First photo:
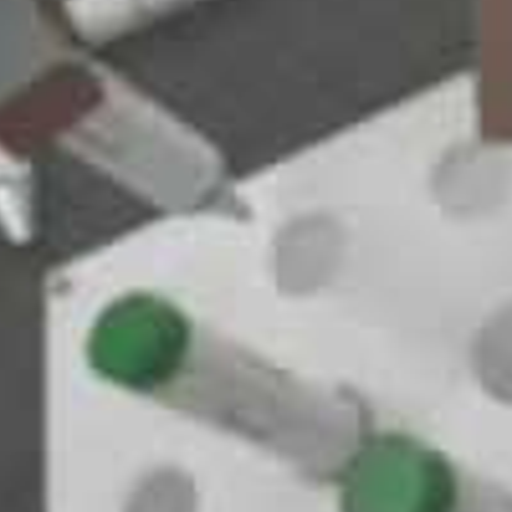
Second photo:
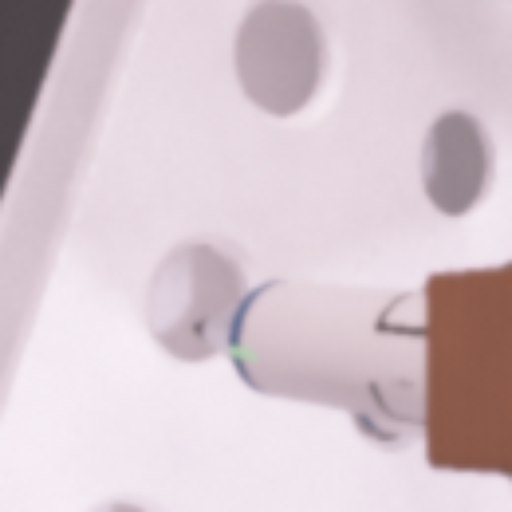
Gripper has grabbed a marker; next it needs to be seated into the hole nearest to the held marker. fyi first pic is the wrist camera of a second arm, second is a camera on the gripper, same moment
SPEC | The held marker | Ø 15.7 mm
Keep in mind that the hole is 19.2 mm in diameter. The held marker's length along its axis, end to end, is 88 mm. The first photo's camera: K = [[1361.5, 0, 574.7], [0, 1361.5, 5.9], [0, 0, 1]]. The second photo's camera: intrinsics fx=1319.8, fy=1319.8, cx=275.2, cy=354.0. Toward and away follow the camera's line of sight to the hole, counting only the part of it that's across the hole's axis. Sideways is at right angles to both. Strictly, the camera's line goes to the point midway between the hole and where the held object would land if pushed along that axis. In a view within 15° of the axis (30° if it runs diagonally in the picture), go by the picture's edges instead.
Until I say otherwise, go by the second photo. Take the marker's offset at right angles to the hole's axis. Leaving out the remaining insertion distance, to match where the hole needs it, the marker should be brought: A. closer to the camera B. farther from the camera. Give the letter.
B
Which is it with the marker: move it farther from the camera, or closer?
Move it farther from the camera, 8.5 mm.
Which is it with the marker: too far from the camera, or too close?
Too close to the camera, 8.5 mm.
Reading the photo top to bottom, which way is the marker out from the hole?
Toward the bottom
